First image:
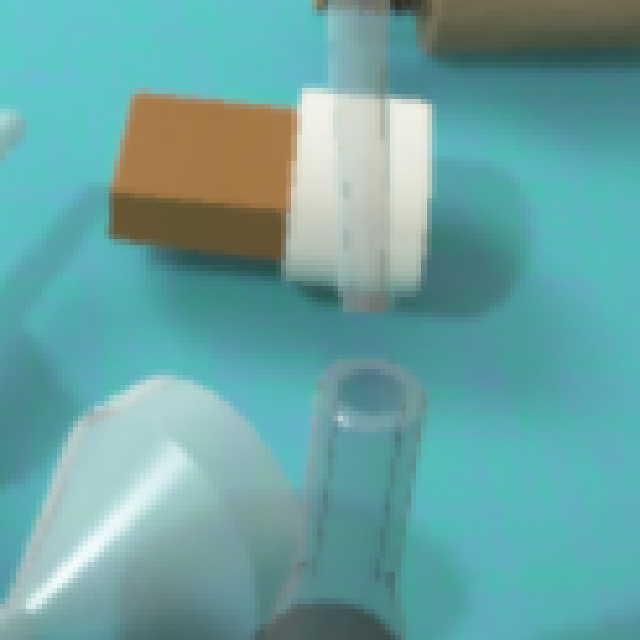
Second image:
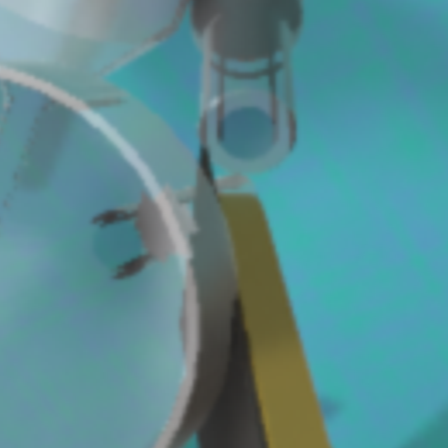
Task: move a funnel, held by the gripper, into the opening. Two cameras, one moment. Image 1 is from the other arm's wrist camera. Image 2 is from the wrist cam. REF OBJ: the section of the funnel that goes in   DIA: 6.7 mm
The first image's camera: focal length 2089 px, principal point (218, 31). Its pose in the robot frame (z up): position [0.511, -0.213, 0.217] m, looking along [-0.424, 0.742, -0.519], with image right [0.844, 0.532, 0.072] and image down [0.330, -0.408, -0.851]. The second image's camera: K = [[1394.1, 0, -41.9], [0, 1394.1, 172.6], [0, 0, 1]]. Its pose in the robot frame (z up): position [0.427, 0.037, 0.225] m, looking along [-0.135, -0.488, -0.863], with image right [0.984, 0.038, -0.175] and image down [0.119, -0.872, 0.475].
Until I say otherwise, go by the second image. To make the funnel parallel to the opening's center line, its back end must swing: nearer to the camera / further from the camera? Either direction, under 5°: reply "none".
further
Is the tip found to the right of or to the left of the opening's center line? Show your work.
Tip at (236, 195), opening at (247, 133)
Gap along the axis ≈ 13.0 mm
Pushed straight in, it lands at (236, 147)
Its miss has a component of 10.7 px to the left
Scale that way ≈ 7.87 px/mm
Offset = 10.7 / 7.87 = 1.4 mm
Answer: left
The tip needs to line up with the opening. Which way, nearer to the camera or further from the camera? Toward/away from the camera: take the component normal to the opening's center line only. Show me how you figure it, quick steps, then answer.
The second image: tip at (236, 195), opening at (247, 133)
The first image: tip at (367, 307), opening at (372, 391)
Let g be the gap along the axis, d the offset away from the second image's camera, and s the offset to the right in the second image
s ≈ -1.4 mm
In the second image it looks 7.6 mm out along the axis: 0.45 g + 0.89 d + 0.01 s = 7.6
In the first image it looks 8.9 mm out along the axis: 0.76 g - 0.63 d - 0.17 s = 8.9
Solving: g = 13.0 mm, d = 2.0 mm
Answer: nearer
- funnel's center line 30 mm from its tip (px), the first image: (358, 35)
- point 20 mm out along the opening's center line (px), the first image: (392, 251)
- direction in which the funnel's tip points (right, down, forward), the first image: [0.04, 1.00, 0.09]
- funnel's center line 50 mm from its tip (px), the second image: (77, 260)
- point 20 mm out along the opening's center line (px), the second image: (247, 210)
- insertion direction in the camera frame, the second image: [0.18, -0.47, 0.86]
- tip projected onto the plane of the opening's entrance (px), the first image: (354, 398)
